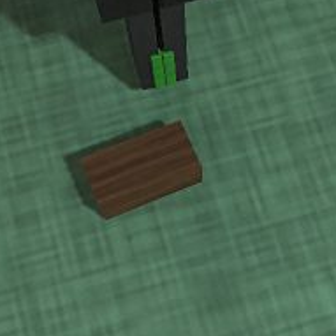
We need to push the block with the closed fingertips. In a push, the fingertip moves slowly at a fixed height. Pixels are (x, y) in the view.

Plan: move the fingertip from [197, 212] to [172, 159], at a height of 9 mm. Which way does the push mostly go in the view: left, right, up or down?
up

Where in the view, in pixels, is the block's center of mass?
[142, 170]

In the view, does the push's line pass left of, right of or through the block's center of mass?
Right of it

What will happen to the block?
It slides, and turns counterclockwise by about 40° (seen from above).
